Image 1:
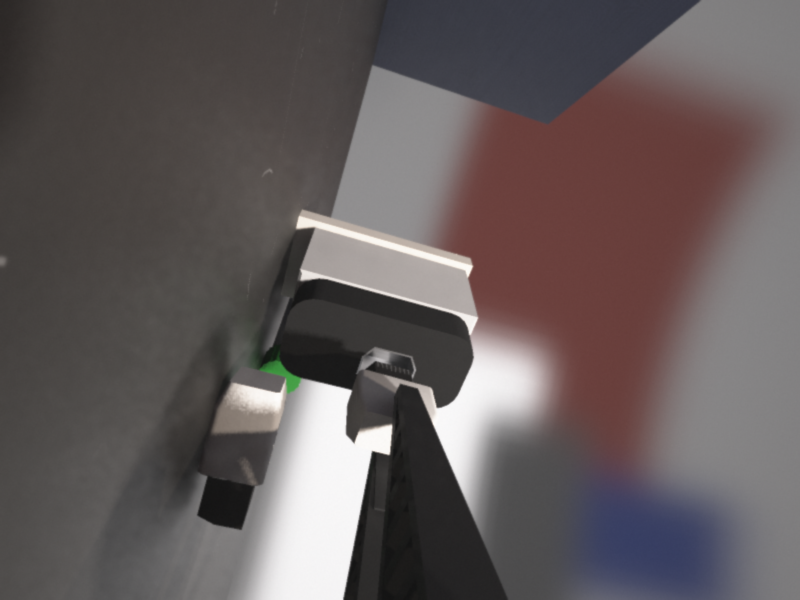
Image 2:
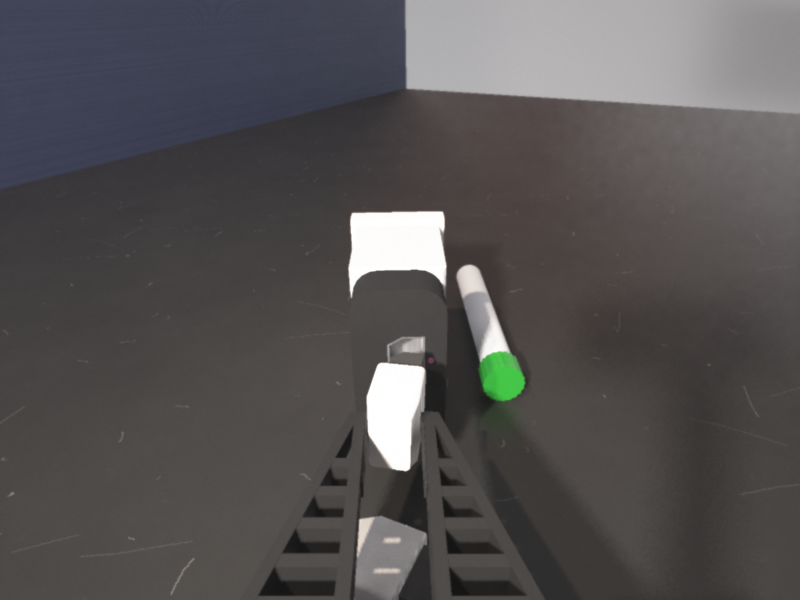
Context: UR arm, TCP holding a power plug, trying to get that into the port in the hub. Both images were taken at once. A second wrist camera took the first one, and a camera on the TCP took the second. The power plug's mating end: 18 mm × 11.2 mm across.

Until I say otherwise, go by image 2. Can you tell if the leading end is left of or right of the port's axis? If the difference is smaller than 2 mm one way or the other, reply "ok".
ok
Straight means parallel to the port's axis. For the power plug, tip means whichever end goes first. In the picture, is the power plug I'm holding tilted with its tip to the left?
No
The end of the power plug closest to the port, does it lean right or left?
It leans right.
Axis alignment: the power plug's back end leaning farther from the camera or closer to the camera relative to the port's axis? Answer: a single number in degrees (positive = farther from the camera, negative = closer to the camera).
-0.8
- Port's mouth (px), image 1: [388, 366]
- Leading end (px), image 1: [387, 379]
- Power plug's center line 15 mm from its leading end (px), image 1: [389, 402]
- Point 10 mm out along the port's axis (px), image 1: [387, 383]
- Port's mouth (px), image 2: [406, 360]
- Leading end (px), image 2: [406, 373]
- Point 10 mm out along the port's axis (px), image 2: [406, 377]
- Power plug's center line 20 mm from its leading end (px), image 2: [397, 411]
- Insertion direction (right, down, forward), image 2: [-0.01, -0.48, 0.88]
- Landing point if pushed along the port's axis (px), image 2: [406, 360]
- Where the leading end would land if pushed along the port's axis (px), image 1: [388, 366]
